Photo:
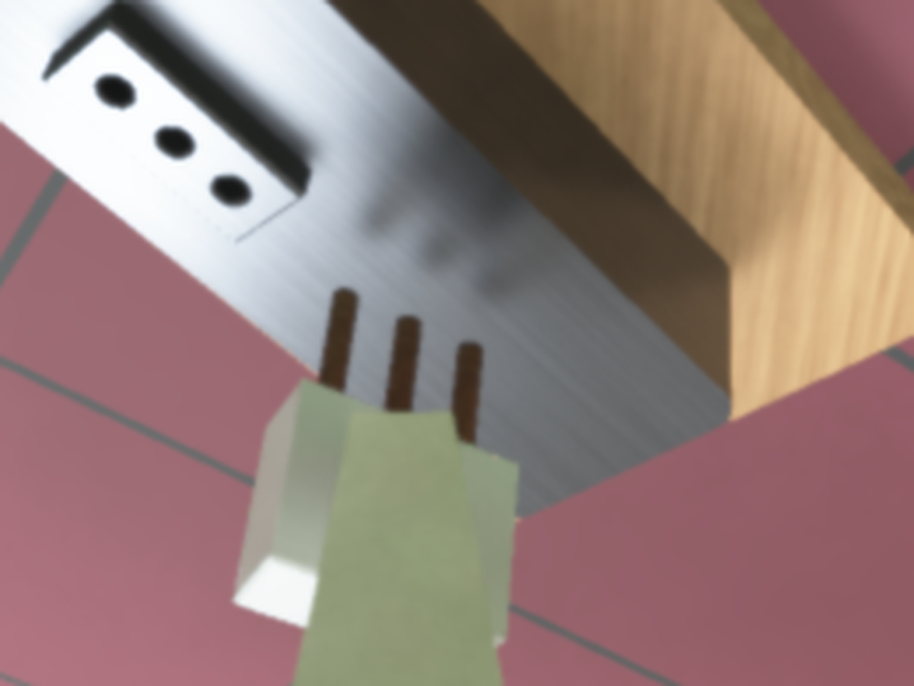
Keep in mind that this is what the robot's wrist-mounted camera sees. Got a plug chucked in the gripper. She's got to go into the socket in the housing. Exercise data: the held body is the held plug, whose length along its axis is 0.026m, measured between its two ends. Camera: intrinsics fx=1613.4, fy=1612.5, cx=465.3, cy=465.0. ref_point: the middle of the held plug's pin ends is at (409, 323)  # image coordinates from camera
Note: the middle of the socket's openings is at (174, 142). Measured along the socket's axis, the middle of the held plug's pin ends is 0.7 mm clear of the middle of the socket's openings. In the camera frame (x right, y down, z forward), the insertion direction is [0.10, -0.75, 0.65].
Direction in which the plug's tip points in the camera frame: [0.07, -0.79, 0.61]
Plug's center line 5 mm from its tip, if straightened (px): (400, 373)
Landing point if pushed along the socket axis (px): (410, 317)
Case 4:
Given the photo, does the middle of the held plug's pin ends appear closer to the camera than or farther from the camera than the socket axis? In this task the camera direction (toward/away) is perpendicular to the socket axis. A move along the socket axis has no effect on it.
Farther
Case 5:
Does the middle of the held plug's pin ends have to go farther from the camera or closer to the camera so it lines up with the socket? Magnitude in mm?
10 mm closer
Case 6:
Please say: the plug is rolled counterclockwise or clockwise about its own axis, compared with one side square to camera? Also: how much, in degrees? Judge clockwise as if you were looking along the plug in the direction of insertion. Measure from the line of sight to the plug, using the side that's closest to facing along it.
22.3° clockwise
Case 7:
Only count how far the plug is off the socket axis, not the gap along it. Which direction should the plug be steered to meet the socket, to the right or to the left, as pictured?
It should be steered to the left.
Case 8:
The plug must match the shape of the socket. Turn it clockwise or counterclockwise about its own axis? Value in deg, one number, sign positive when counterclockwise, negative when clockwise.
-19.2
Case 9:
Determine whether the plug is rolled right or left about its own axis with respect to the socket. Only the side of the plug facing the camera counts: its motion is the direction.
Left
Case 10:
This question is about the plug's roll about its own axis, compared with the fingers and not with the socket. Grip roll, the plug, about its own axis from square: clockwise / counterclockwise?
Clockwise
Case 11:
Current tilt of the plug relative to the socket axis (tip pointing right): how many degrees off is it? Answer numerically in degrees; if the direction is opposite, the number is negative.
-2.4
